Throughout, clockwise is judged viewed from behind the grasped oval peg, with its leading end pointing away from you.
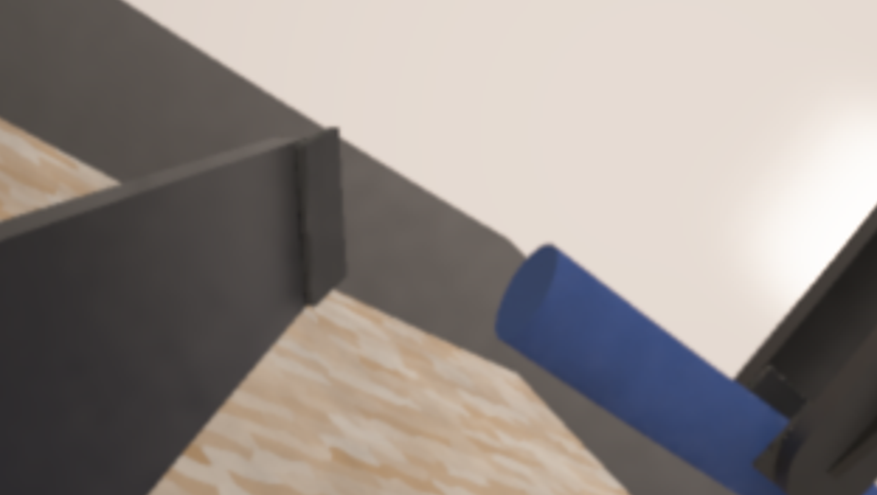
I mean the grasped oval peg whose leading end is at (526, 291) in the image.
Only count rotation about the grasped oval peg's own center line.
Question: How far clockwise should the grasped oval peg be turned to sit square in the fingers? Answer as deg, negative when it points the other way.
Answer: -30
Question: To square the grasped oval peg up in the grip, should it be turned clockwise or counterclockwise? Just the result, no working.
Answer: Counterclockwise
